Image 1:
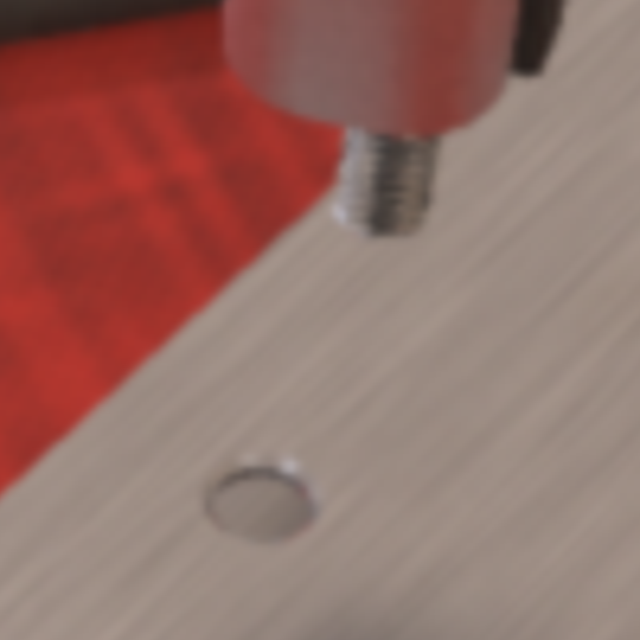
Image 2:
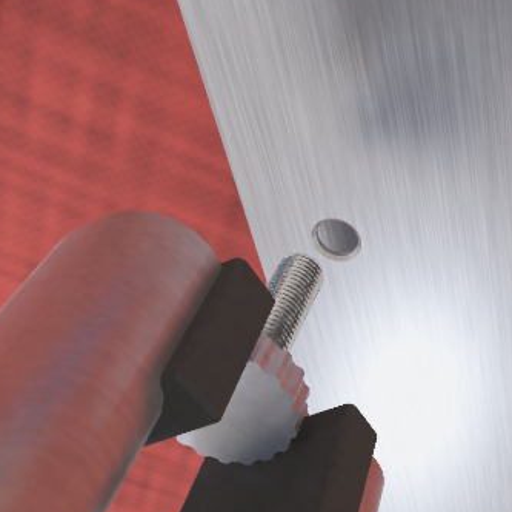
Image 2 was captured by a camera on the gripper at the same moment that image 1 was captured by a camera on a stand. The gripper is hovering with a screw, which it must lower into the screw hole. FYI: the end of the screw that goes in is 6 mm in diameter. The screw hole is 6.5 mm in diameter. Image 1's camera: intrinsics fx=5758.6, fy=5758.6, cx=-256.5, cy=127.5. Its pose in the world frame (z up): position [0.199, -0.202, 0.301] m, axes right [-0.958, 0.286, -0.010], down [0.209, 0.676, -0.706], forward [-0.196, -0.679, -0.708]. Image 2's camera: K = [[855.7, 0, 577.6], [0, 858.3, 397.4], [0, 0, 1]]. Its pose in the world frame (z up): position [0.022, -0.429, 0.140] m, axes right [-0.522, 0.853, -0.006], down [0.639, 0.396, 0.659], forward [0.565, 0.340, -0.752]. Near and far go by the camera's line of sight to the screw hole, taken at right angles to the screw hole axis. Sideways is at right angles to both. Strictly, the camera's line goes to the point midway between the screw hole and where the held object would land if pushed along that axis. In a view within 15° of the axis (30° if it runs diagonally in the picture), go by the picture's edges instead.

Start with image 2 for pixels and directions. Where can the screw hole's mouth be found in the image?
[336, 240]
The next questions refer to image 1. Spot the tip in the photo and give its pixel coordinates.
[380, 211]
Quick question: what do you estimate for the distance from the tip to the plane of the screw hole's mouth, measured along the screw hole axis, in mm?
21.2 mm
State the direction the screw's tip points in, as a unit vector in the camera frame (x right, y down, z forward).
[-0.06, 0.75, 0.66]
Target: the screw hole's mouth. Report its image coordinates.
[262, 498]
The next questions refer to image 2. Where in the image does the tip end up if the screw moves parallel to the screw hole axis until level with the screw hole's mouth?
[337, 194]
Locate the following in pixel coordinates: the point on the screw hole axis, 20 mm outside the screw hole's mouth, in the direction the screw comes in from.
[304, 316]
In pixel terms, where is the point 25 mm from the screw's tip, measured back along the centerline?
[242, 383]
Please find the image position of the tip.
[301, 272]
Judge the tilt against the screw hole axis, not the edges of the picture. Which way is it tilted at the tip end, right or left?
right
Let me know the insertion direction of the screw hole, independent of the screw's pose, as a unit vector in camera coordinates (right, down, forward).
[0.01, -0.66, 0.75]
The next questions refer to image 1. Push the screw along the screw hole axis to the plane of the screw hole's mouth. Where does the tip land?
[358, 441]
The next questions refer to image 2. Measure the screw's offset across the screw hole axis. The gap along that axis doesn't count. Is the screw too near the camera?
Yes
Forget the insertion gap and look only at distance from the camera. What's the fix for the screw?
Move it away from the camera.
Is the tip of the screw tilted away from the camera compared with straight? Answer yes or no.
yes
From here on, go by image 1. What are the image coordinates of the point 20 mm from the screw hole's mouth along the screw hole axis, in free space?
[280, 282]
